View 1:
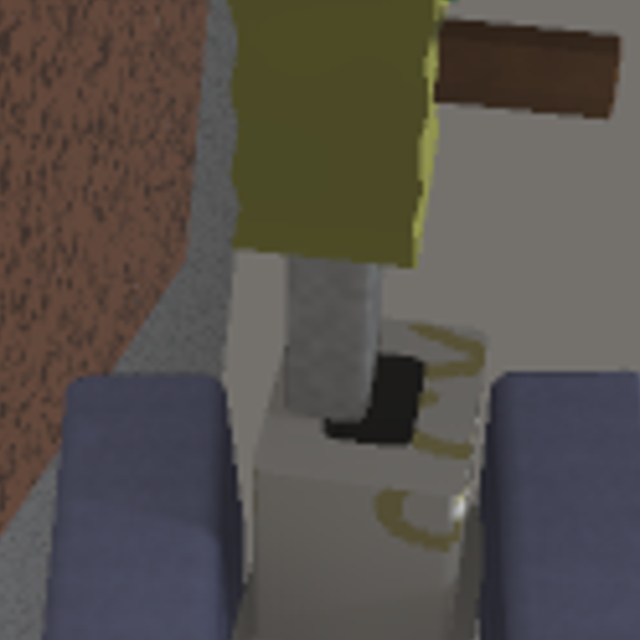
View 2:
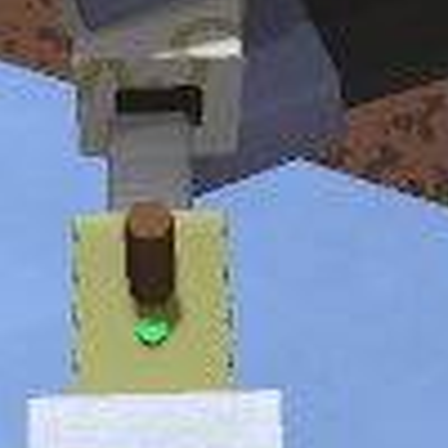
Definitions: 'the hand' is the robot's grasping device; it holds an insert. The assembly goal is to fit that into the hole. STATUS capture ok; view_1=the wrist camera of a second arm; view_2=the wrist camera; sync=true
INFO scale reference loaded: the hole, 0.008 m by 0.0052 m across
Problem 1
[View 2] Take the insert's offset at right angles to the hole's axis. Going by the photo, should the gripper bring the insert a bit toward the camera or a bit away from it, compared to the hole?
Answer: A bit toward the camera, 3 mm.

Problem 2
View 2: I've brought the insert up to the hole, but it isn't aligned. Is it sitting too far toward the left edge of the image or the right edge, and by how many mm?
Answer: The left edge, 1 mm

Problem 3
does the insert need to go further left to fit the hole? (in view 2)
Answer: no
